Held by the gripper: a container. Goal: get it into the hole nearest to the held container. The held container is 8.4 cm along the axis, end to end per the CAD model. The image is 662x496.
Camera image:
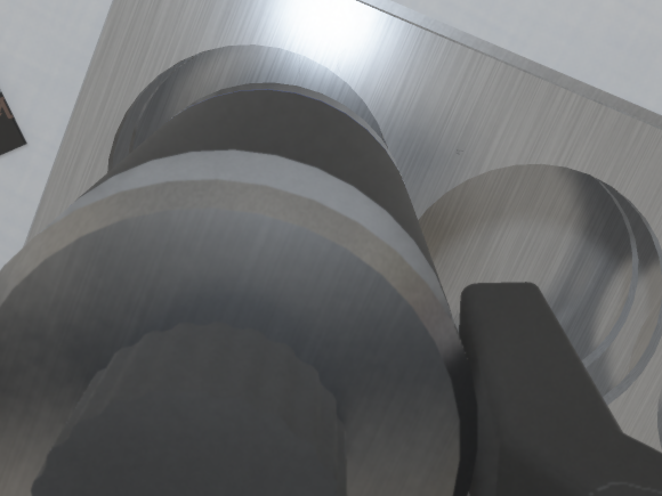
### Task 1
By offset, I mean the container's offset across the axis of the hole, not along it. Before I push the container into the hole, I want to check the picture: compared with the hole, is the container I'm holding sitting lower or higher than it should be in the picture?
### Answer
lower

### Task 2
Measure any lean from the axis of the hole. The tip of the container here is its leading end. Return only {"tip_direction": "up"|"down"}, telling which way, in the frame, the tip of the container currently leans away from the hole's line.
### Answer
{"tip_direction": "up"}

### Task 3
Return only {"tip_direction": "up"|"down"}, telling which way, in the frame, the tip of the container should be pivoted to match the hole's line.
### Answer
{"tip_direction": "down"}

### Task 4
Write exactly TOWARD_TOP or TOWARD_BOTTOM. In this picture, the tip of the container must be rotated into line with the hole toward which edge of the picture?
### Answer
TOWARD_BOTTOM

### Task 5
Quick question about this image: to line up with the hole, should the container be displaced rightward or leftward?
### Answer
It should be displaced leftward.
